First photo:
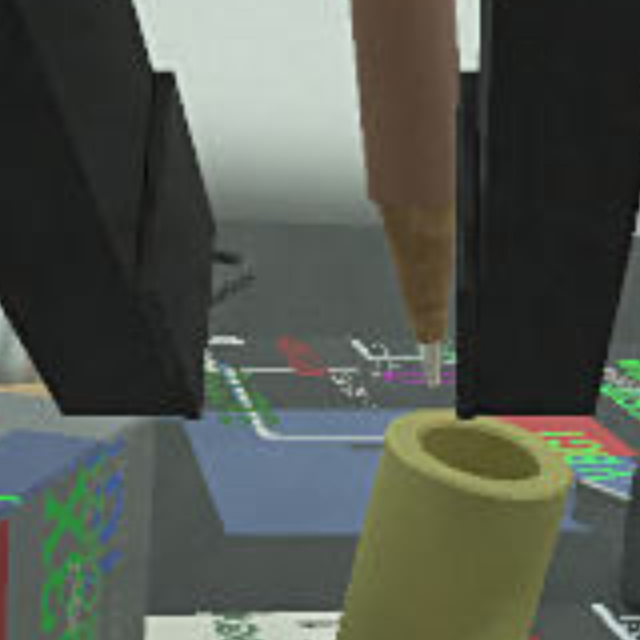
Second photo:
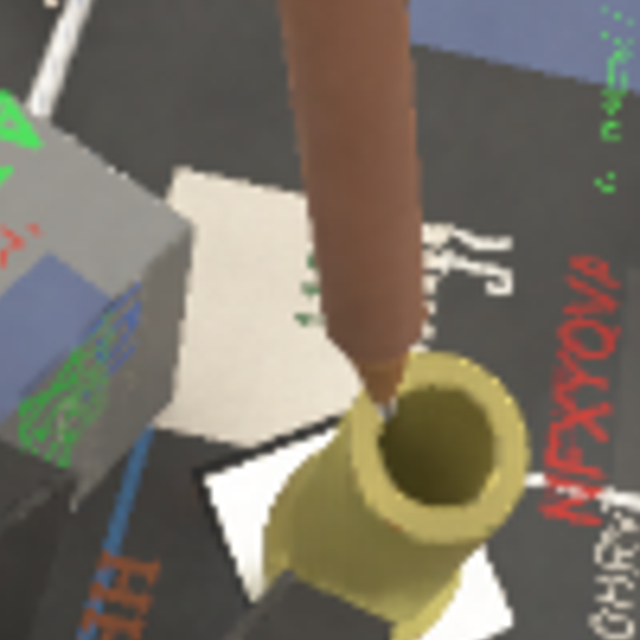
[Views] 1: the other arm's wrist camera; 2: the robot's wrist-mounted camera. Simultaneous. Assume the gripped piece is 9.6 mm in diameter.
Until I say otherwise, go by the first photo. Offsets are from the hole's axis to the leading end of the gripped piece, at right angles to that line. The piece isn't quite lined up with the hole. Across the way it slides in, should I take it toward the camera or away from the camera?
away

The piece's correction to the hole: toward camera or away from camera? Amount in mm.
Away from camera, 3.7 mm.

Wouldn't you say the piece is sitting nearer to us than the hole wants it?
Yes

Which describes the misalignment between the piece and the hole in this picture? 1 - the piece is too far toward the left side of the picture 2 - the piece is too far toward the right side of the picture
1

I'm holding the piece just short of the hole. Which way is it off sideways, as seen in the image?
Left.

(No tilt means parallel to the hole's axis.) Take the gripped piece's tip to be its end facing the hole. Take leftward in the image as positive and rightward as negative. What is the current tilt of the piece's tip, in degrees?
-17.6°
